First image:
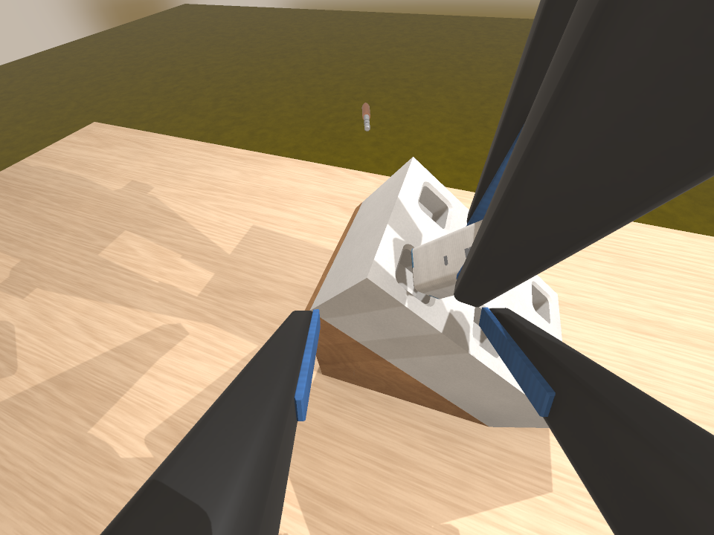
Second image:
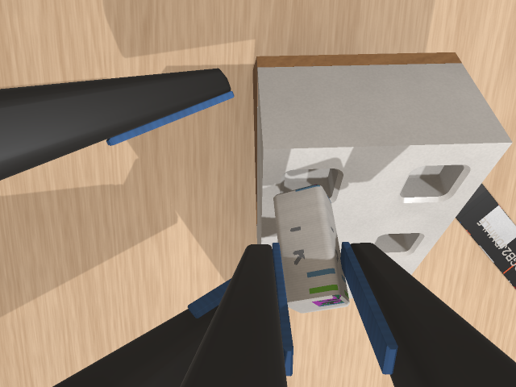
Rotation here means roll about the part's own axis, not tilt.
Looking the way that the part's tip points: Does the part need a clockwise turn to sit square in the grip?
yes
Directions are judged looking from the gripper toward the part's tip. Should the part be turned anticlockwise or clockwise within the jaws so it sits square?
clockwise
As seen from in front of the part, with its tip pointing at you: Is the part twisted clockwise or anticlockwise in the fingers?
clockwise
